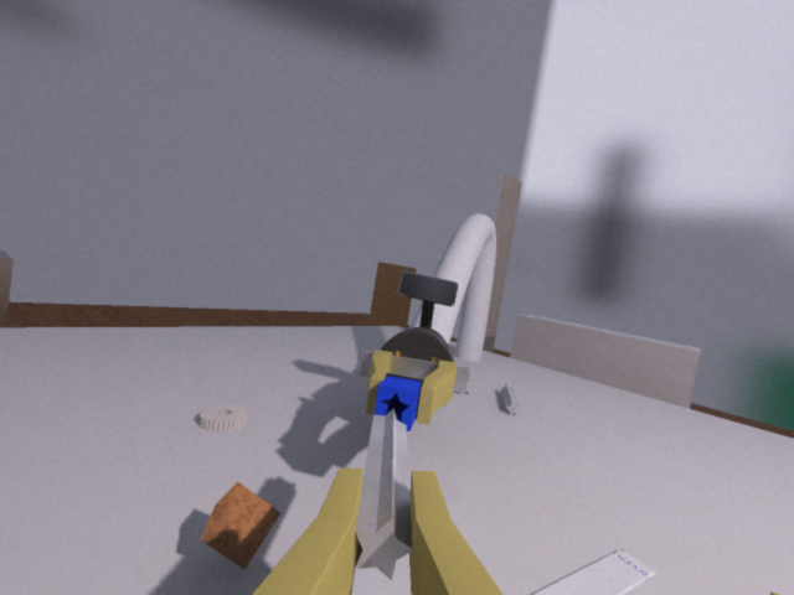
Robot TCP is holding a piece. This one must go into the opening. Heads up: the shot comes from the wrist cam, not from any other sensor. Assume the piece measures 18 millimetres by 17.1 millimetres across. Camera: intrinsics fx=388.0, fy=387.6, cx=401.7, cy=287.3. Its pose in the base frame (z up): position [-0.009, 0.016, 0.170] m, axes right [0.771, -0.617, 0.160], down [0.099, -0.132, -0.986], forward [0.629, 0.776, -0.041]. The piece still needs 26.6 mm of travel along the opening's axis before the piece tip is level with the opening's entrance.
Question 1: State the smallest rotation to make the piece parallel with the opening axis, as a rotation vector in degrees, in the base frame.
[-1, 0, -11]
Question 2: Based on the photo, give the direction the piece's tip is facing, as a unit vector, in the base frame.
[0.61, 0.79, -0.03]
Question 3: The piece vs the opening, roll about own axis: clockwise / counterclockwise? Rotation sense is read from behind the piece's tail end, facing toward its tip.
clockwise
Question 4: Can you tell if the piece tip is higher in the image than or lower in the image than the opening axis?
lower
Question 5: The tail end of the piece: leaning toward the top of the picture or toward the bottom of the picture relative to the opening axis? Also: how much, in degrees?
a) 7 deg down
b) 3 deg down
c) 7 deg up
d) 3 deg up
b
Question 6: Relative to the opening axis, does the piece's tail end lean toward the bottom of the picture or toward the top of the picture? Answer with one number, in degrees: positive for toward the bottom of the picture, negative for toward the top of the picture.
3
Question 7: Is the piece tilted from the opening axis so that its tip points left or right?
left
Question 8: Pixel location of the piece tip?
(388, 425)
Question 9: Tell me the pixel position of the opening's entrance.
(394, 408)
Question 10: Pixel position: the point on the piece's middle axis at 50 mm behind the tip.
(385, 471)
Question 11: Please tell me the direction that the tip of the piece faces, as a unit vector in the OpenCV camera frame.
[-0.02, -0.02, 1.00]
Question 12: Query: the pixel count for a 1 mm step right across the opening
1.6
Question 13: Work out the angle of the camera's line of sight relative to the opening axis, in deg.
19 deg
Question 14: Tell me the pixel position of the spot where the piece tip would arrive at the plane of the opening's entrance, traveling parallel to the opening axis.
(397, 411)
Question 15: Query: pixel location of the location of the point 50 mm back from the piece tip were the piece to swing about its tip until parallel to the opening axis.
(363, 464)
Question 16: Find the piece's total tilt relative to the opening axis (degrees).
11 deg
